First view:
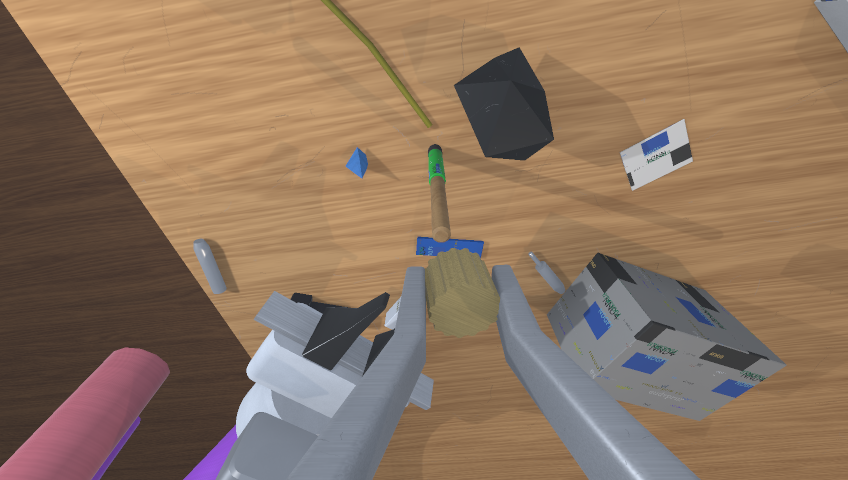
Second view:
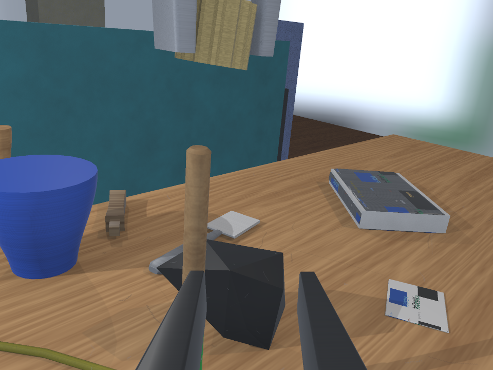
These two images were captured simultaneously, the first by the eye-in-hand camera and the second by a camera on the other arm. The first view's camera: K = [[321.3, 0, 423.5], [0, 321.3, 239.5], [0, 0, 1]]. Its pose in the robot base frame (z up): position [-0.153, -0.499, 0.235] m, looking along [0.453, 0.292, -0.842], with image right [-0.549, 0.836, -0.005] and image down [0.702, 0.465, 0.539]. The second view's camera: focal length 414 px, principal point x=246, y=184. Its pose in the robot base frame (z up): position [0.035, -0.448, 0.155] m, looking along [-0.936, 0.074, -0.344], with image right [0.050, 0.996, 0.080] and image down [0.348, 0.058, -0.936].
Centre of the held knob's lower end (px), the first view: x=454, y=274
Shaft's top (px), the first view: x=441, y=236
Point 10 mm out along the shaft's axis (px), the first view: x=442, y=249
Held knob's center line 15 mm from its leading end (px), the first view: x=463, y=303
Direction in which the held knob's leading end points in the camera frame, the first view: [-0.10, -0.53, 0.84]
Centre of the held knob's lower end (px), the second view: x=211, y=63
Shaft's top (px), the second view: x=198, y=147
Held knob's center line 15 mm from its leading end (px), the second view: x=218, y=12
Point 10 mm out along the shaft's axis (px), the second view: x=200, y=117
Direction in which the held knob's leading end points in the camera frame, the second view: [-0.17, 0.95, 0.28]
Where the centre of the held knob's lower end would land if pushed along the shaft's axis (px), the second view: x=207, y=146
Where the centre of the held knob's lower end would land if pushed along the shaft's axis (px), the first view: x=449, y=235

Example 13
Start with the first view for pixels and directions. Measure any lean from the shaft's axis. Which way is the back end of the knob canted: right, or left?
It's canted right.

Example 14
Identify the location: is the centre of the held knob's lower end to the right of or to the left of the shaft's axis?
Right

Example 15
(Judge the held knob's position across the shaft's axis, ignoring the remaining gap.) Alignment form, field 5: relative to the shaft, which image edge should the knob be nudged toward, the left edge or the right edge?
Left edge

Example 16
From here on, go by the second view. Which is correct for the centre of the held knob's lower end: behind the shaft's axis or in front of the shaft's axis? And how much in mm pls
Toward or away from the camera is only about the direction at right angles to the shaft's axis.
Behind, 2.3 mm

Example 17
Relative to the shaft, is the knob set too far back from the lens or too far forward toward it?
Too far back from the lens, 2.3 mm.
